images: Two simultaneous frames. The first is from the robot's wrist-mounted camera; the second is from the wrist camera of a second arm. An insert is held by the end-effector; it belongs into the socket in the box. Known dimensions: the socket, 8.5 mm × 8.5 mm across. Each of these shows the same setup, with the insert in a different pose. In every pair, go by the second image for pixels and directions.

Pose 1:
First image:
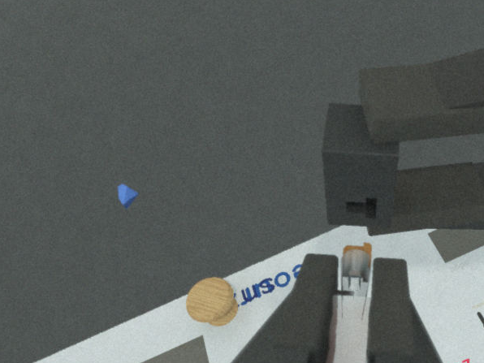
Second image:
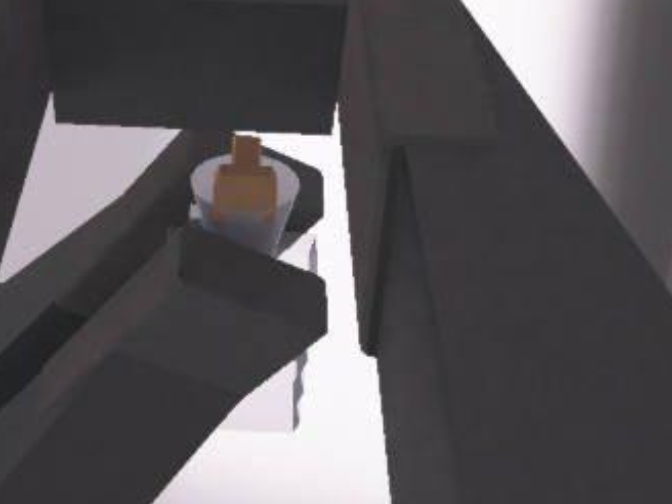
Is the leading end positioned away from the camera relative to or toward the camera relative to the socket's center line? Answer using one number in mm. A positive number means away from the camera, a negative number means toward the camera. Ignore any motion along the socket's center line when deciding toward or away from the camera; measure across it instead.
0.0
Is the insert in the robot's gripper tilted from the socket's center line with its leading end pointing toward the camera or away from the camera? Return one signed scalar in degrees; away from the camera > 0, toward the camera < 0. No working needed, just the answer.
0
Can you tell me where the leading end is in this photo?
[246, 155]

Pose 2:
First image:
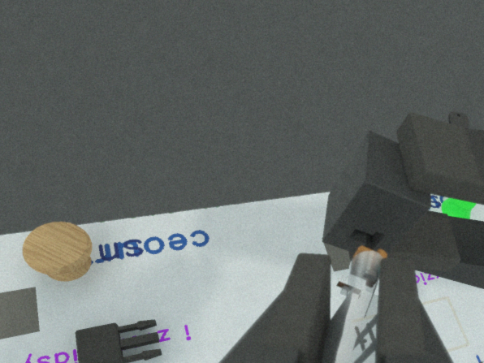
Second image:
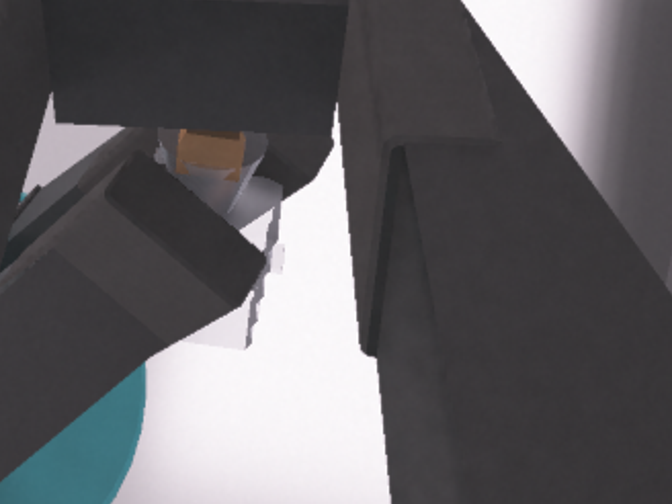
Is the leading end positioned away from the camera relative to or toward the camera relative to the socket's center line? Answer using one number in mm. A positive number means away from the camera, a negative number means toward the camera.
0.1
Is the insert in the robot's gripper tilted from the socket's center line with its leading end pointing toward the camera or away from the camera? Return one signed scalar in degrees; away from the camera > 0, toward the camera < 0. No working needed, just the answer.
-9
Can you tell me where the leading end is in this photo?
[215, 114]

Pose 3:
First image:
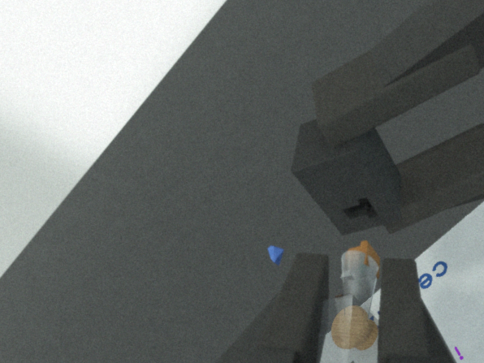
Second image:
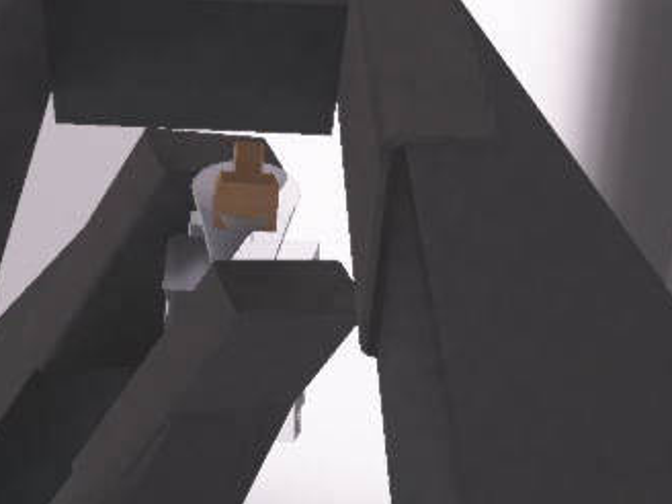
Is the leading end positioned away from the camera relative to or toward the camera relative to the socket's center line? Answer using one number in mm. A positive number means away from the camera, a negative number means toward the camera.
-1.5
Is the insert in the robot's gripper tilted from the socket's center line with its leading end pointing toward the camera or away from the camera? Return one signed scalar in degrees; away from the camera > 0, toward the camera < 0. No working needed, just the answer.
0
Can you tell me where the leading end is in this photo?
[248, 162]

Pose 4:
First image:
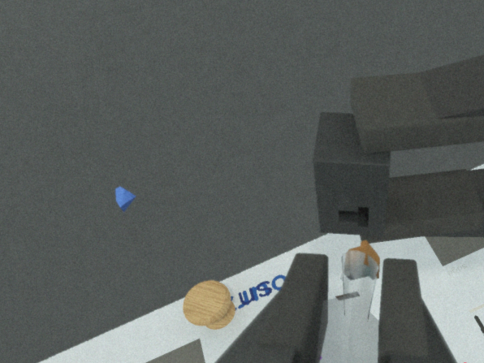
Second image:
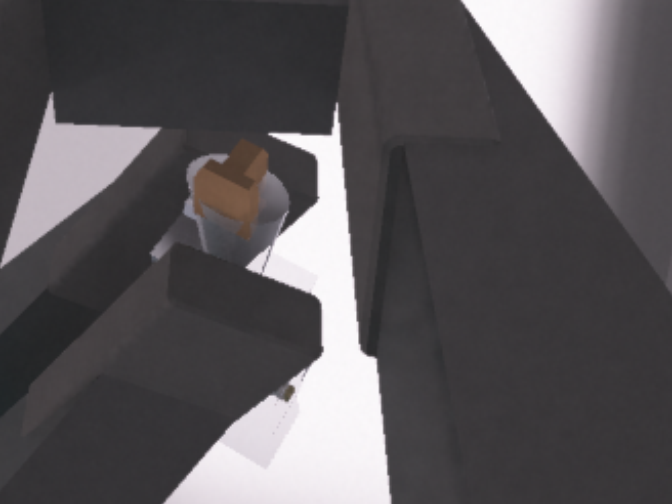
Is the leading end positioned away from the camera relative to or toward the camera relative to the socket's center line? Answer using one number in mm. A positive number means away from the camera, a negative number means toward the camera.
-3.0
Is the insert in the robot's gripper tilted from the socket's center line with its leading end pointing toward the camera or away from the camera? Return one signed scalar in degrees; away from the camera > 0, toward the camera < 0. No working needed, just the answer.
0
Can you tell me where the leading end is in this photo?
[239, 160]
